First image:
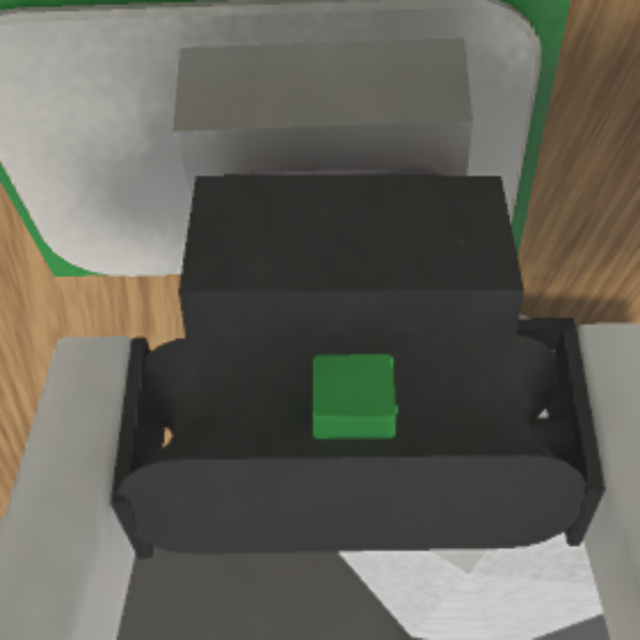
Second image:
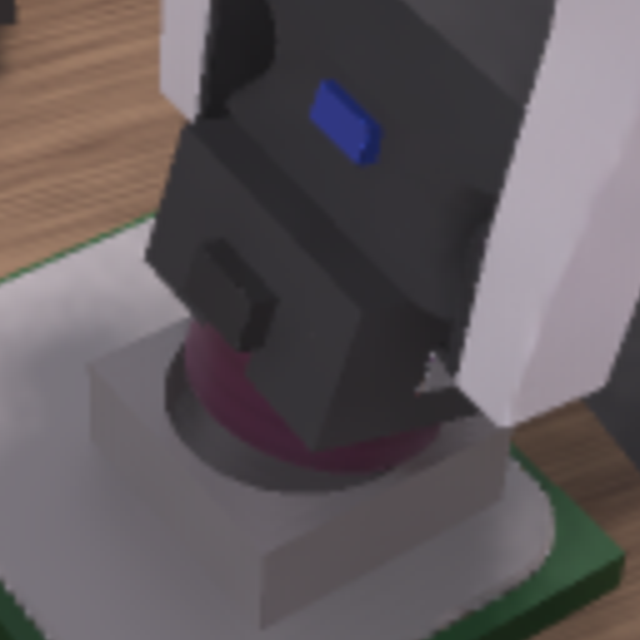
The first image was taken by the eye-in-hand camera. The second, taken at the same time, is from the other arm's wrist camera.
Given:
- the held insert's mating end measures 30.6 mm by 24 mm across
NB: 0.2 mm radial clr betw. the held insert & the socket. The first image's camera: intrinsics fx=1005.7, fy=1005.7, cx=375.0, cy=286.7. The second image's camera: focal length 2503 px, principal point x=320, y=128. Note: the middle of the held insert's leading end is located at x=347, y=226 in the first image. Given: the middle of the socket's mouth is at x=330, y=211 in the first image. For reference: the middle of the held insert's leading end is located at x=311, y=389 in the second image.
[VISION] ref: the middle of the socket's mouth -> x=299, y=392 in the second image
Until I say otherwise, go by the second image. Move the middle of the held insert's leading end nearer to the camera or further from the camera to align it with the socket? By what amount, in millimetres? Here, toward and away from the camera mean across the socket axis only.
1.6 mm further

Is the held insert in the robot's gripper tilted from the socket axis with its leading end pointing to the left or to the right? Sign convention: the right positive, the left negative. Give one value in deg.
-12

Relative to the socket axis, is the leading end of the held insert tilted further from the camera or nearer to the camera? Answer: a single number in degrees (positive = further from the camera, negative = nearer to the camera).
-10

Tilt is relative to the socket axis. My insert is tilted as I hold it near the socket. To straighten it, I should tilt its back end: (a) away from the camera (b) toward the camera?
b
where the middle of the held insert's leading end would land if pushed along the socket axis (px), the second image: x=310, y=403
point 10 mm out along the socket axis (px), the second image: x=303, y=330
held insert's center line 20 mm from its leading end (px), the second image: x=360, y=248

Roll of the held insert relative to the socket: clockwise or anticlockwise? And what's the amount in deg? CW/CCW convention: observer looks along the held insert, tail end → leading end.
3° clockwise
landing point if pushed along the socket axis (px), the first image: x=347, y=210
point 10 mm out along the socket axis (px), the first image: x=331, y=277
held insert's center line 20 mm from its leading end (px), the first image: x=350, y=339
